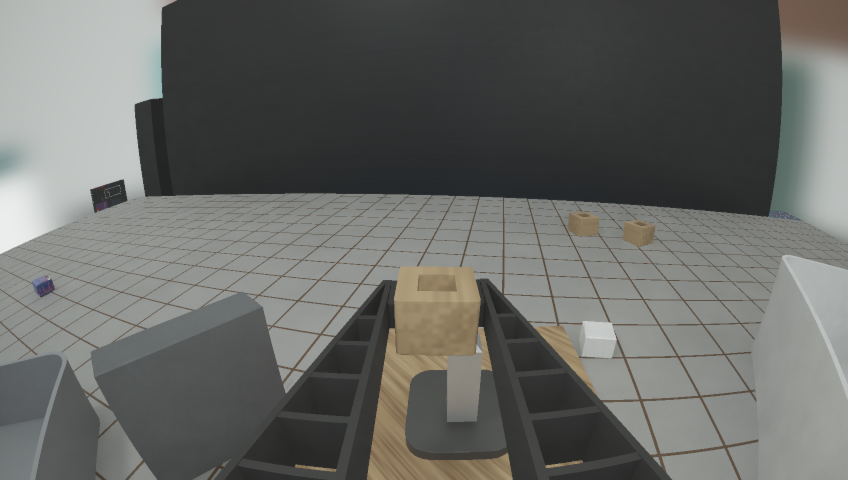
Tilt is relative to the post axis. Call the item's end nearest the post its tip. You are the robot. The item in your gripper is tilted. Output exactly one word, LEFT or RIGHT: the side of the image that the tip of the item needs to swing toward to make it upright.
RIGHT
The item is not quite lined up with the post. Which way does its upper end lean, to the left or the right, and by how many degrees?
To the right, 2°
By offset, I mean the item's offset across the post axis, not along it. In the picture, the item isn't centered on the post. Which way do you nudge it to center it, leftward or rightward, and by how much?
Rightward, 9.1 mm
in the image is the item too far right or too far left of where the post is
too far left
